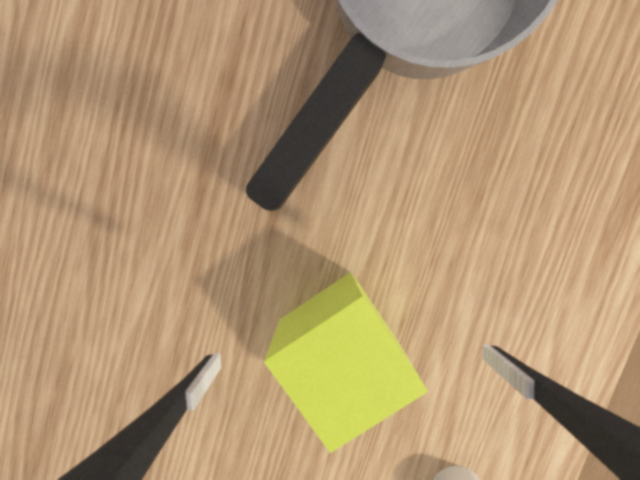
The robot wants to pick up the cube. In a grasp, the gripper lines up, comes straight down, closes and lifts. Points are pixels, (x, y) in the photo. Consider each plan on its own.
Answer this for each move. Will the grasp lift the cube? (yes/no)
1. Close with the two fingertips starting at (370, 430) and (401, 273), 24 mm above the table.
no
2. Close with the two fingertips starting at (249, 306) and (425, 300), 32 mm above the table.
no
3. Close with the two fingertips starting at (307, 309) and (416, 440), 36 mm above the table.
yes
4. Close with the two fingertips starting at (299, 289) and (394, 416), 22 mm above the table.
yes
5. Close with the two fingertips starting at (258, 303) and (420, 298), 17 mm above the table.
no
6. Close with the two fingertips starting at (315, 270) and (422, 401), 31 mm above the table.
yes
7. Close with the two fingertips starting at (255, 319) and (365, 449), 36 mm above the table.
yes
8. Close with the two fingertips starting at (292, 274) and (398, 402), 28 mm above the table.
yes
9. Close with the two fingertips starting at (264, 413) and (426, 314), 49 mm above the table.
yes
